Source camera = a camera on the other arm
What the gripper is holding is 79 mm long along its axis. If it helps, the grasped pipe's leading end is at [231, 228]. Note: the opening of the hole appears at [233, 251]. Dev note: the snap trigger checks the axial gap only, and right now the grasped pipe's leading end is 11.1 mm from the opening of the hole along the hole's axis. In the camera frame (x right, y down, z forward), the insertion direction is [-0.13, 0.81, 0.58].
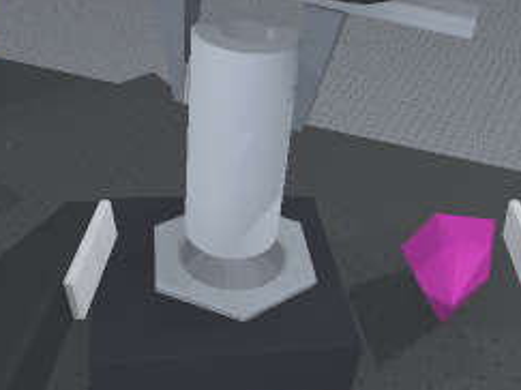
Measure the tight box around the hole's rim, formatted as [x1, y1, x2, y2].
[181, 219, 284, 287]

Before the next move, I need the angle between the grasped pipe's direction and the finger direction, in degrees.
2°

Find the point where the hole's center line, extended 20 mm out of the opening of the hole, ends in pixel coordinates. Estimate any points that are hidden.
[237, 210]

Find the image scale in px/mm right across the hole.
2.6

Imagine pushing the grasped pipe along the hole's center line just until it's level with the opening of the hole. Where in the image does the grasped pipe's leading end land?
[229, 250]

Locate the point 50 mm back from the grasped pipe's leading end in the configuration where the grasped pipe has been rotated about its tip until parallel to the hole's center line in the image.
[241, 112]

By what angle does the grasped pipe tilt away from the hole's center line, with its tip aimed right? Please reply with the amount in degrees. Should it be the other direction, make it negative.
0

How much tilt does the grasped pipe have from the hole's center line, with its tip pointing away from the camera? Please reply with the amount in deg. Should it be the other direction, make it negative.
0

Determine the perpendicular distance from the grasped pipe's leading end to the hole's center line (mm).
2 mm

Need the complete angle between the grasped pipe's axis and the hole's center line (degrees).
0°
